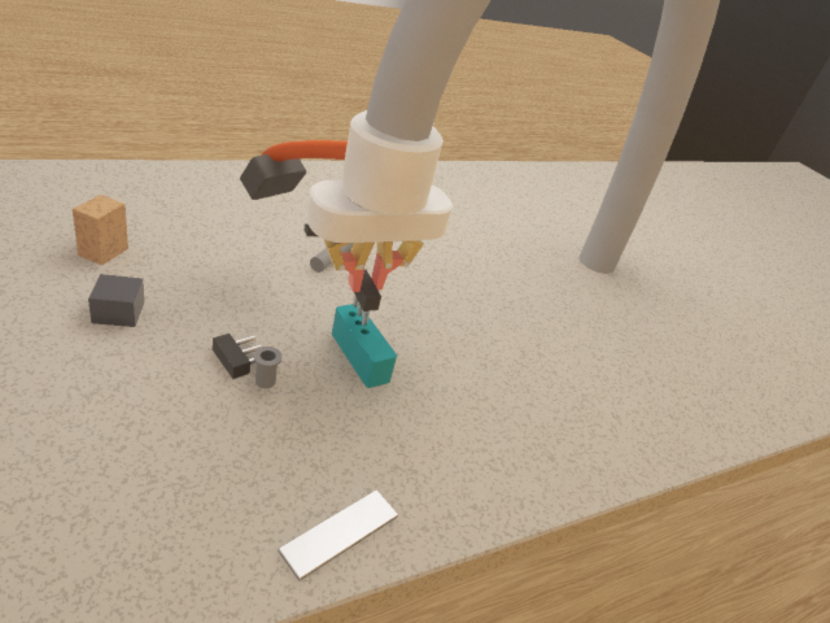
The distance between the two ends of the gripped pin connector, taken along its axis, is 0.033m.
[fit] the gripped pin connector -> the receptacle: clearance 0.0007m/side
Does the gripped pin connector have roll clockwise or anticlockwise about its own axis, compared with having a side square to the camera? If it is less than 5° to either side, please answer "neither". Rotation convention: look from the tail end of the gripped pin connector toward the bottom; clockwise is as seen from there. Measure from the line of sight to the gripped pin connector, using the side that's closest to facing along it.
Anticlockwise

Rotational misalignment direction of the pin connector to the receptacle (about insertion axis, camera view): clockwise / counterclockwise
clockwise

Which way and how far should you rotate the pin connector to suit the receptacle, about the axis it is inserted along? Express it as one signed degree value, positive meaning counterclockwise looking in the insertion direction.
+8°

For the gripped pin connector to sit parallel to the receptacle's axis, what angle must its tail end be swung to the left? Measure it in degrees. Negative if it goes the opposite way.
0

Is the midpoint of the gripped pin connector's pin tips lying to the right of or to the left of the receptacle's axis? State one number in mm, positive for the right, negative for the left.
0

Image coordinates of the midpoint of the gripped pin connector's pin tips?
[359, 314]

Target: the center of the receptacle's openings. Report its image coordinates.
[358, 322]

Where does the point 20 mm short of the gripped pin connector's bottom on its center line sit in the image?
[363, 295]

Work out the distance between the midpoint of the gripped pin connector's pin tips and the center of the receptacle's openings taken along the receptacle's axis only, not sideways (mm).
8

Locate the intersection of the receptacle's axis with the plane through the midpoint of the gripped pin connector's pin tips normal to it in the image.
[360, 315]

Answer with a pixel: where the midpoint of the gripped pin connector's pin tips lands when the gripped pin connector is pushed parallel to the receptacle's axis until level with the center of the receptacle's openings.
[358, 321]
